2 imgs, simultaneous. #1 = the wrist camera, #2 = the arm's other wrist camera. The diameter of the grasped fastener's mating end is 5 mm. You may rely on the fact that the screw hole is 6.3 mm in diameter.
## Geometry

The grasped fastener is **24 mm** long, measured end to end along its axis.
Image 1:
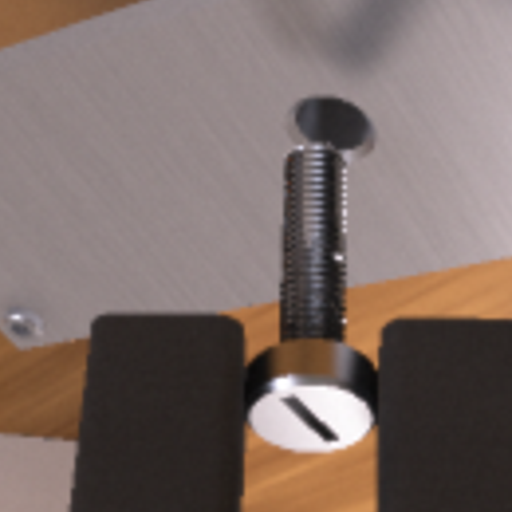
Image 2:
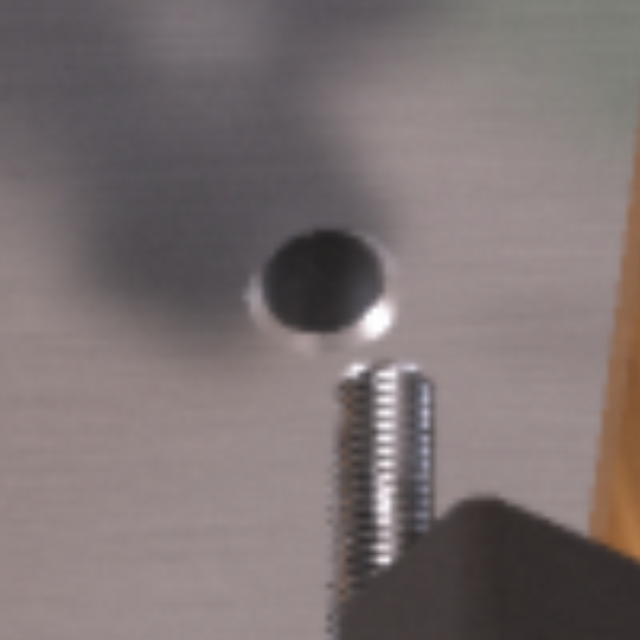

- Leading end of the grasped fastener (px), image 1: (315, 162)
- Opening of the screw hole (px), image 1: (330, 130)
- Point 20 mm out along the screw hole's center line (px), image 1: (271, 316)
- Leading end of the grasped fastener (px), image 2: (384, 391)
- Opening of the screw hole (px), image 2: (324, 291)
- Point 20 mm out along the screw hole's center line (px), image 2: (372, 555)
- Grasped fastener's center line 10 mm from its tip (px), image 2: (382, 552)
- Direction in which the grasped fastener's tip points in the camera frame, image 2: [0.05, -0.81, 0.58]
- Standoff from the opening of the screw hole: 6 mm
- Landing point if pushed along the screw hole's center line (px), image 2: (369, 315)
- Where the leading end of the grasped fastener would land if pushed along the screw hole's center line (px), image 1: (333, 106)

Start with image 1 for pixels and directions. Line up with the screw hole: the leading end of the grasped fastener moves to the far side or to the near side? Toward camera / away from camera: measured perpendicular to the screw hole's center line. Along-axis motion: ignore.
Far side

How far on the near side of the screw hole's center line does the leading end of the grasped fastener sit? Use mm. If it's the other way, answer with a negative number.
3

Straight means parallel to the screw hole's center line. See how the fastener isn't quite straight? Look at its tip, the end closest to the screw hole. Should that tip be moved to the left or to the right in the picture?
Right

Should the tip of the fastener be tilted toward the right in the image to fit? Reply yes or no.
yes
